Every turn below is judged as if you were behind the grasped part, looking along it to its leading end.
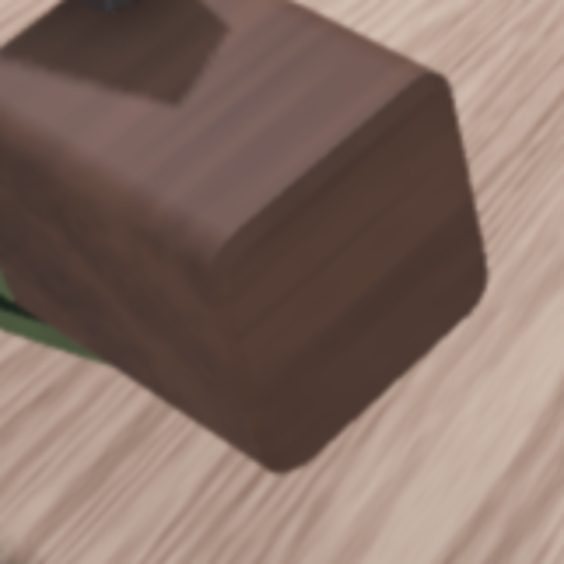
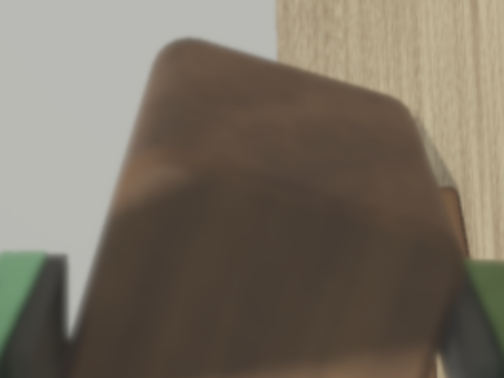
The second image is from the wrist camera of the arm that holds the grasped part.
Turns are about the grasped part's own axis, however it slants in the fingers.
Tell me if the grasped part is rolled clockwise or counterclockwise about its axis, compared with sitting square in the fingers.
clockwise
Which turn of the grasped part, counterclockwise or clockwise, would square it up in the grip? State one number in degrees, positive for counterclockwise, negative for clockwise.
+16
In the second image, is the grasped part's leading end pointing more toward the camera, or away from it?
away
